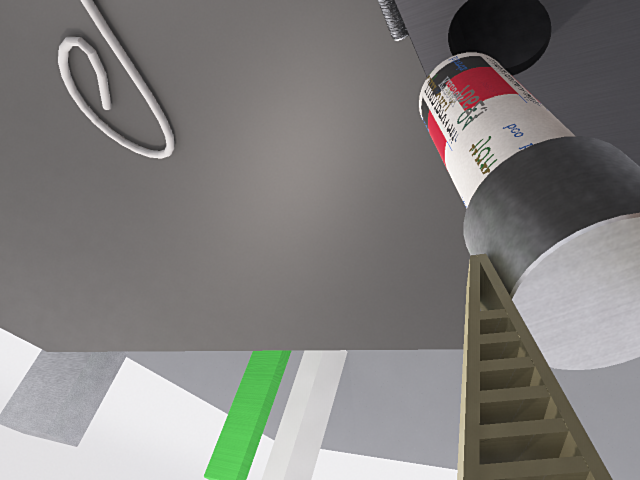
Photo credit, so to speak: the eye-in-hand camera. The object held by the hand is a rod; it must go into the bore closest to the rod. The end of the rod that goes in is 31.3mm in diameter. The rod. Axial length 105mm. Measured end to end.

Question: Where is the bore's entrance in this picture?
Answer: (497, 36)
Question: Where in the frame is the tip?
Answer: (461, 96)
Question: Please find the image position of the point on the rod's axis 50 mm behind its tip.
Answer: (510, 162)
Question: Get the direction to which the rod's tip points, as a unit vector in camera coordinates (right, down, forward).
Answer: [-0.05, -0.59, 0.80]
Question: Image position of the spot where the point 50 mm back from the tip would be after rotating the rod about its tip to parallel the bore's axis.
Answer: (439, 202)
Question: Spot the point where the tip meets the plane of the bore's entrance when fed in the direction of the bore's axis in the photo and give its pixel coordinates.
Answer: (468, 64)
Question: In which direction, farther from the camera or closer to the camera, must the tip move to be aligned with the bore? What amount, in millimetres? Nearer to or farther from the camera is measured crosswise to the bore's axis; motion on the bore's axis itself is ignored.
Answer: closer, 12.1 mm
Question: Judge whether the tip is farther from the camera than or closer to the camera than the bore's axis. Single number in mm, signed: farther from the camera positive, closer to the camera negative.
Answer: 12.1
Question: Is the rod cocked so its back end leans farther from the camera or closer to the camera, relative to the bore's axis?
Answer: closer
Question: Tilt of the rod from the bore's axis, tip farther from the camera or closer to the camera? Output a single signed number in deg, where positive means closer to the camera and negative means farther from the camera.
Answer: -19
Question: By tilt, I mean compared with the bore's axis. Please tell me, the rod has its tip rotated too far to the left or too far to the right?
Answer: Too far to the left.
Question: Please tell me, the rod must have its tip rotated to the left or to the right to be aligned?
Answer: To the right.
